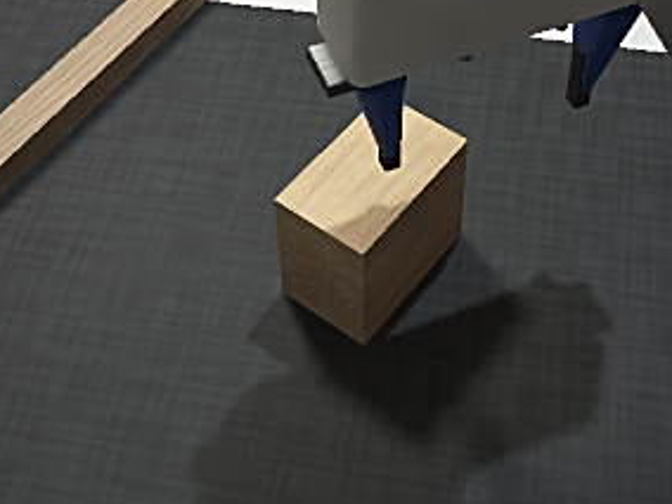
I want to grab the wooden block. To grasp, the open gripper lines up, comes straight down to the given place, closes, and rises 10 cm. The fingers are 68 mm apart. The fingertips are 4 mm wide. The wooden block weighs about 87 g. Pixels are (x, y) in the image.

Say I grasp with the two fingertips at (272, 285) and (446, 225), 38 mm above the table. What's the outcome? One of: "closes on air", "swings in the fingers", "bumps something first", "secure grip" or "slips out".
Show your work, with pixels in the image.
Way in: clear.
The fingers overlap it by 19 mm from their tips.
They meet a corner or a slope.
That's too steep for friction to hold.
Answer: slips out
